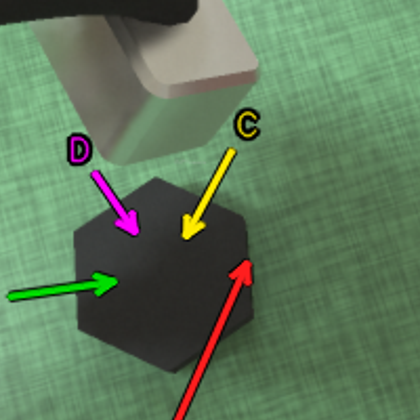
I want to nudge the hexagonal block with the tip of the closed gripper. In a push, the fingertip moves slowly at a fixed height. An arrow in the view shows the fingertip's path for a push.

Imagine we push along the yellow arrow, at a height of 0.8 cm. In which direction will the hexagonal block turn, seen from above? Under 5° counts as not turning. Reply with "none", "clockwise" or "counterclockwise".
none
